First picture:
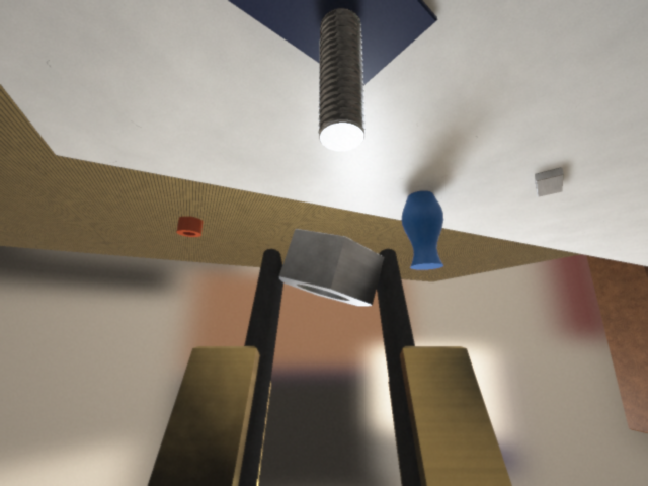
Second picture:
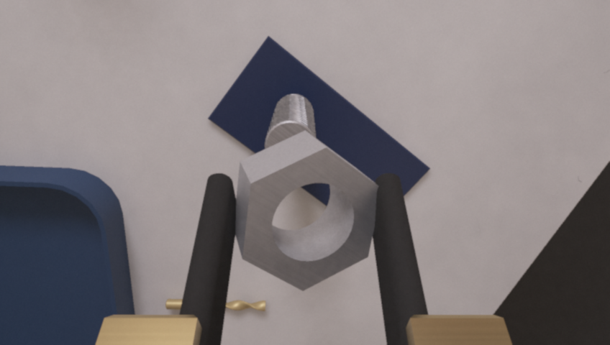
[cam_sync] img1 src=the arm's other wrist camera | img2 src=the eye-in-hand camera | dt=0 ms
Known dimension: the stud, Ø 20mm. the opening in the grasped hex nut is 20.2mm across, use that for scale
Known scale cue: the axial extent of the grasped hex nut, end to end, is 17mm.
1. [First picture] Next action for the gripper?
Tilt the grasped hex nut's back end 16° right, pivoting on its leading end. Move the grasped hex nut 2.7 mm right. Then push it straight on.
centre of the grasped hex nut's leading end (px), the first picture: (336, 248)
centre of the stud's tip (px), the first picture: (341, 137)
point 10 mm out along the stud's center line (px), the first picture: (342, 159)
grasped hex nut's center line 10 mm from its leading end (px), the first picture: (328, 274)
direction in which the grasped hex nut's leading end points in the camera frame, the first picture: [0.28, -0.93, 0.24]
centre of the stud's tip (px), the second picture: (290, 145)
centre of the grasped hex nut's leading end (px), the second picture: (295, 196)
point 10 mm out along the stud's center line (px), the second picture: (289, 154)
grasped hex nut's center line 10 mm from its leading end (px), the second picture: (305, 211)
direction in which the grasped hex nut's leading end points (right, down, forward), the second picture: [-0.28, -0.32, 0.91]
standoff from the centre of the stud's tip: 47.6 mm
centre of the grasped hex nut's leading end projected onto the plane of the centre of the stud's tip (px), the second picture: (297, 146)
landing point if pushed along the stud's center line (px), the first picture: (335, 137)
